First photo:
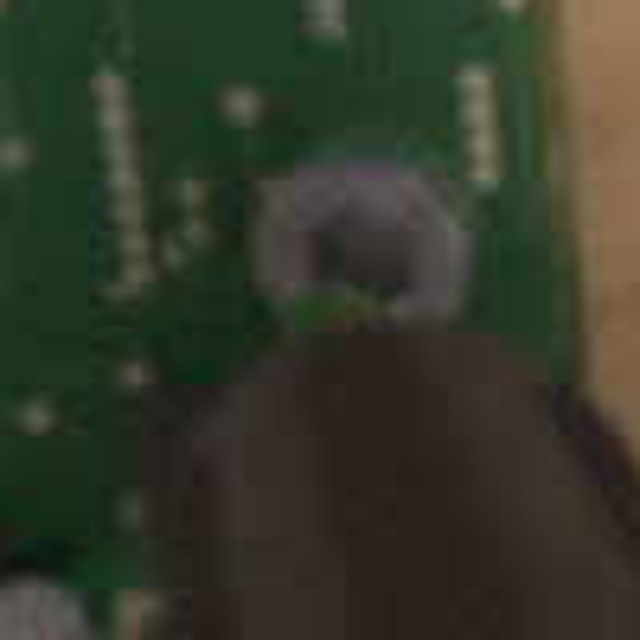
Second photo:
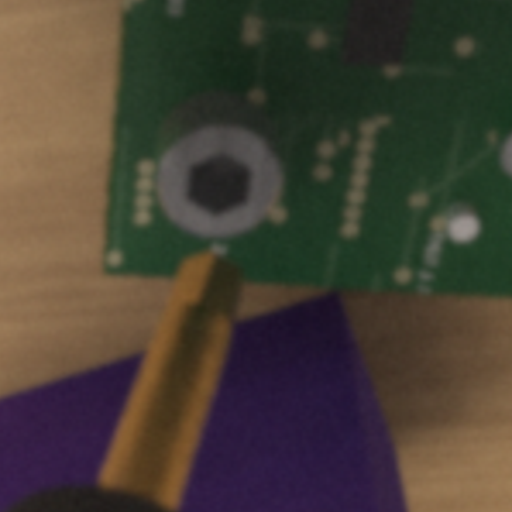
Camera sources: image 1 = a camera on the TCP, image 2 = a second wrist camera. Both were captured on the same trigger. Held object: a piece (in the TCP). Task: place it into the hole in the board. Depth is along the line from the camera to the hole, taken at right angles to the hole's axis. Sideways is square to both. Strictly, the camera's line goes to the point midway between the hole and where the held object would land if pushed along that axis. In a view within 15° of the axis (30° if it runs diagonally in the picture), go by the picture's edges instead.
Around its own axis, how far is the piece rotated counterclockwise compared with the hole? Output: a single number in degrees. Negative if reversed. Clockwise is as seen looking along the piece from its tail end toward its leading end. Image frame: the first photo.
1

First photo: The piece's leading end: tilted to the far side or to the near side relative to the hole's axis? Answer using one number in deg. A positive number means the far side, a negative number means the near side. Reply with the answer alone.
10

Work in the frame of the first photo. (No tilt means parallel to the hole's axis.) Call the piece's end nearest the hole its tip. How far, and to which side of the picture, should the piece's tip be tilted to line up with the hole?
8° to the right

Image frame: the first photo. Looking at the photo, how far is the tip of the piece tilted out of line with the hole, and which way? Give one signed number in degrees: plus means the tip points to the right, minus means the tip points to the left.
-8°

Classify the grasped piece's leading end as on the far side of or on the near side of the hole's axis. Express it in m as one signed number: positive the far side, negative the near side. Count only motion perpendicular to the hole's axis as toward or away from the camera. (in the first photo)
-0.001
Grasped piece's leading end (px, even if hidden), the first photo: x=336, y=332
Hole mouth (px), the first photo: x=360, y=260
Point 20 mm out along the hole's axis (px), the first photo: x=318, y=345
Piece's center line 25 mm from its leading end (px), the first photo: x=367, y=426
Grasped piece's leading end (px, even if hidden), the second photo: x=213, y=278
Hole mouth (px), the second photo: x=219, y=184
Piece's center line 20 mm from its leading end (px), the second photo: x=173, y=392
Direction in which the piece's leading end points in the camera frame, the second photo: [0.30, -0.63, 0.72]
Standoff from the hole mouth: 0.020 m
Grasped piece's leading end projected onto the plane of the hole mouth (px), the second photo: x=207, y=189
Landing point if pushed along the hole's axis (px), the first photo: x=376, y=249
